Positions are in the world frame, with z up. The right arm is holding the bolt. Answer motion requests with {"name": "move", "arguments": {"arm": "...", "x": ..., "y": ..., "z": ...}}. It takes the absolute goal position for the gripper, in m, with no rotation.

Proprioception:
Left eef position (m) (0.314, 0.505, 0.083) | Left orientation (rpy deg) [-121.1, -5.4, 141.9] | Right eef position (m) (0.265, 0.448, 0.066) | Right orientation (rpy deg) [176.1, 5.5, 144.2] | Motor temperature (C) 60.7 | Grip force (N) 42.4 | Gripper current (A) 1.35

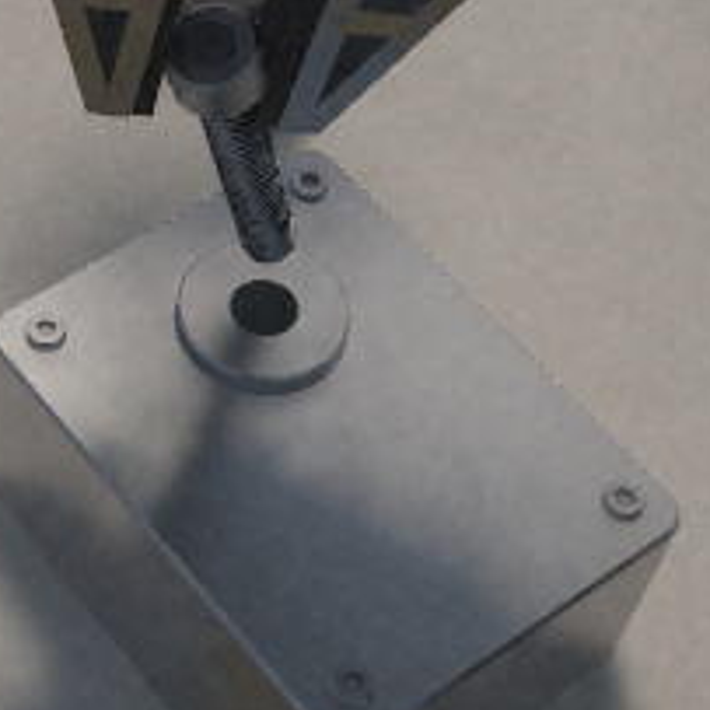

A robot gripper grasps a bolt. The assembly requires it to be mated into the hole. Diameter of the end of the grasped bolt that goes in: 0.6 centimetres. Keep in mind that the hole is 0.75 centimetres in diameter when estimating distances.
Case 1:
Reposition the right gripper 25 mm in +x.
{"name": "move", "arguments": {"arm": "right", "x": 0.290, "y": 0.448, "z": 0.066}}
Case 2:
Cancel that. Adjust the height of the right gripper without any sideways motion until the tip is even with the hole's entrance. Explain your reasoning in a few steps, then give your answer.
Now at (0.265, 0.448, 0.066)
Move by (0.000, 0.000, -0.008)
x: 0.265 + 0.000 = 0.265
y: 0.448 + 0.000 = 0.448
z: 0.066 - 0.008 = 0.058
Answer: {"name": "move", "arguments": {"arm": "right", "x": 0.265, "y": 0.448, "z": 0.058}}
